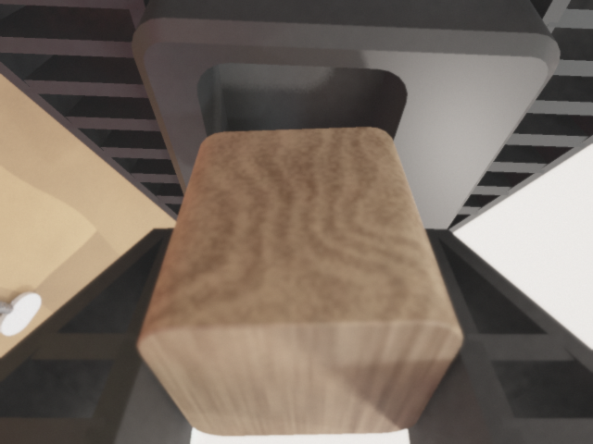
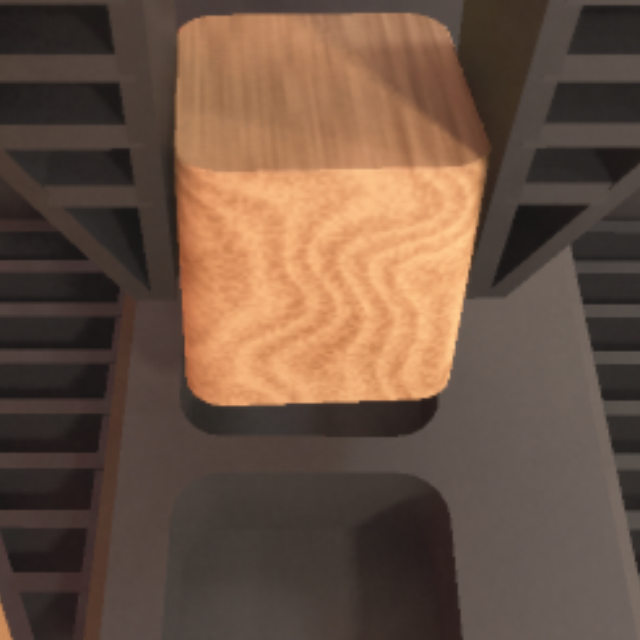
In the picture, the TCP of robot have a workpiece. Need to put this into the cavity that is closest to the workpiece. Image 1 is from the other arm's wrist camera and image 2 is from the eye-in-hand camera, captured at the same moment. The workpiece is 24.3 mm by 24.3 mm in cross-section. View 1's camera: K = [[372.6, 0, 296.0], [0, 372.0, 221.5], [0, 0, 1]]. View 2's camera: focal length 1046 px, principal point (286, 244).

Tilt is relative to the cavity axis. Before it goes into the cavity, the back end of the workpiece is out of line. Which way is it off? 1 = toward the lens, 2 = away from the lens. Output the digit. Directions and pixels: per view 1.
1

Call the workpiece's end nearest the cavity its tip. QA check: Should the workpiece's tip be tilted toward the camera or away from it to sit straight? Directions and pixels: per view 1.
The tip should be tilted 12.0° toward the camera.

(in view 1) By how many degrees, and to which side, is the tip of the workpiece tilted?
1.6° to the left

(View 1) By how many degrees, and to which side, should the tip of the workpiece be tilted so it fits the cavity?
1.6° to the right

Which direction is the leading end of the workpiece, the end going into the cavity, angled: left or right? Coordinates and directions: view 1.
left

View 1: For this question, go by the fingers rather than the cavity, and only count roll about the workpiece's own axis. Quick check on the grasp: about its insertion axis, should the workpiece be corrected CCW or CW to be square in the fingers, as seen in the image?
CW

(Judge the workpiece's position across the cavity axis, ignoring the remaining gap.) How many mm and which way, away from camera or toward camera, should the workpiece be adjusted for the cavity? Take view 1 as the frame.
3 mm toward the camera.

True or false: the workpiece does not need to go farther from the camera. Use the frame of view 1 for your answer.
True

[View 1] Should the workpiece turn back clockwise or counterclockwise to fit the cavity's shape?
clockwise

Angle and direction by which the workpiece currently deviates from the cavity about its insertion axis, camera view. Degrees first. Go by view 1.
3.8° counterclockwise

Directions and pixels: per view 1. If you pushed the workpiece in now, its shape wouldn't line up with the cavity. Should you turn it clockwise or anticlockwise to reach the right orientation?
Turn it clockwise.
